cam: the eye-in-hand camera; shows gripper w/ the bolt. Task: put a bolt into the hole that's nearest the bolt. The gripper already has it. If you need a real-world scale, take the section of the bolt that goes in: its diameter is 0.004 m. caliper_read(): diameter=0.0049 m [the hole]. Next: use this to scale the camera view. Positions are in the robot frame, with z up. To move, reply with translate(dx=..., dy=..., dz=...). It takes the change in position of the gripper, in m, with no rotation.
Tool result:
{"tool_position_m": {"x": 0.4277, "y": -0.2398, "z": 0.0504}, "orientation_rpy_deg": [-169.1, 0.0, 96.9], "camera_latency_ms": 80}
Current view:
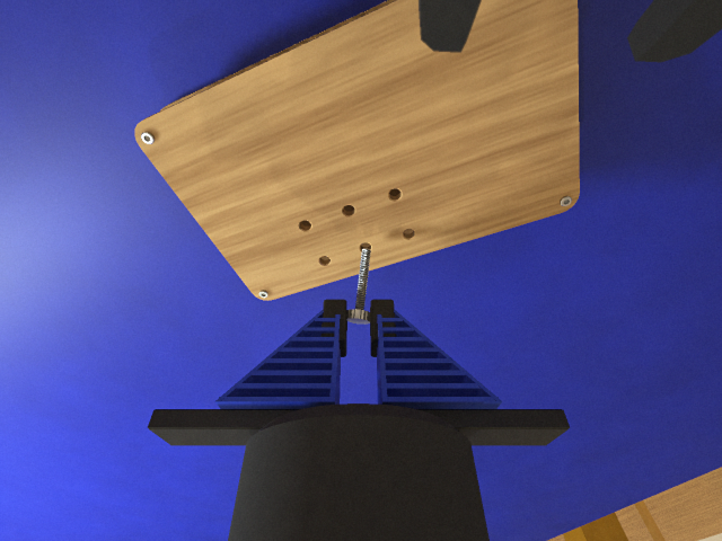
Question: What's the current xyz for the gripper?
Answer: {"x": 0.4277, "y": -0.2398, "z": 0.0504}
